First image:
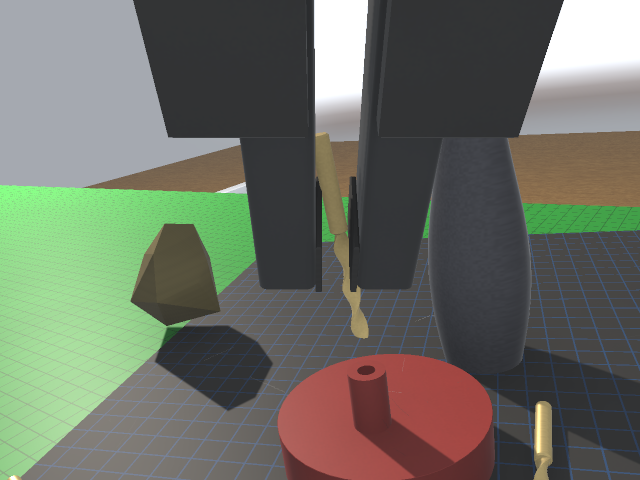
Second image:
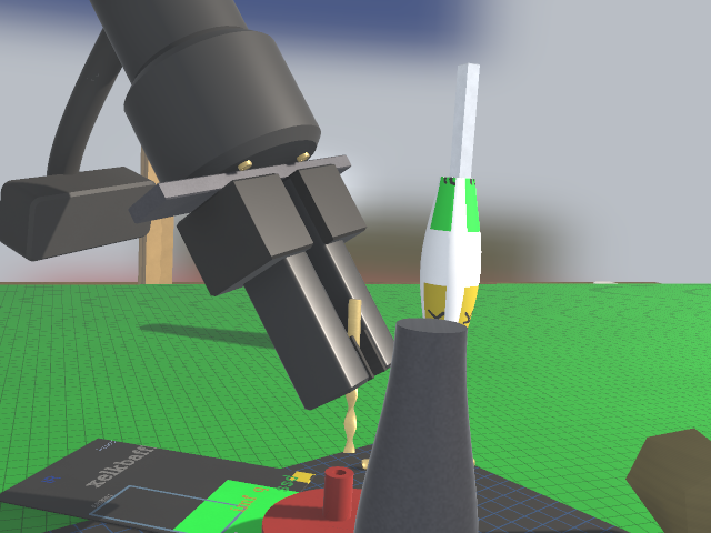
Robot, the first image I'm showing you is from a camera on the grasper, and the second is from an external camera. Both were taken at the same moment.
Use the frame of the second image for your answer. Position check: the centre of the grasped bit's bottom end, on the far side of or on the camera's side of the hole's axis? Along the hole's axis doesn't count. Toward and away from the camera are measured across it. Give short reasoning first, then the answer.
The second image: lower end at (349, 452), hole at (339, 472)
The first image: lower end at (361, 335), hole at (366, 370)
Let g be the gap along the axis, d the offset away from the second image's camera, and s the offset to the right in the second image
s ≈ 3.2 mm
In the second image it looks 7.3 mm out along the axis: 0.92 g + 0.39 d = 7.3
In the first image it looks -0.2 mm across the axis (right is positive): -0.84 d - 0.54 s = -0.2
Solving: g = 8.7 mm, d = -1.8 mm
Answer: Camera's side
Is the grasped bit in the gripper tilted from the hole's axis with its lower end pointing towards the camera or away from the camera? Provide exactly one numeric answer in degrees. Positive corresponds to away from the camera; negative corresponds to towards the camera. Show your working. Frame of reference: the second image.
Lower end at (349, 452)
50 mm back along its center line: (354, 317)
If it were straight, that would be at (357, 319)
The difference has a component of 2.9 px away from the camera
At about 0.55 px/mm, that's 2.9 / 0.55 = 5.3 mm
Its upper end leans asin(5.3 / 50) = 6° that way, so its lower end points towards the camera
Answer: -6
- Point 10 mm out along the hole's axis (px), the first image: (362, 337)
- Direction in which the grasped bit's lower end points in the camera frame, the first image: [0.21, 0.91, 0.36]
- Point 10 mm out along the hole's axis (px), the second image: (340, 446)
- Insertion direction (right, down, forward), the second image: [-0.06, 0.99, 0.13]
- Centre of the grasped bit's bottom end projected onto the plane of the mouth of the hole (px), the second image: (347, 474)
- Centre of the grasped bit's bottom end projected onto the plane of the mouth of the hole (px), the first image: (364, 363)
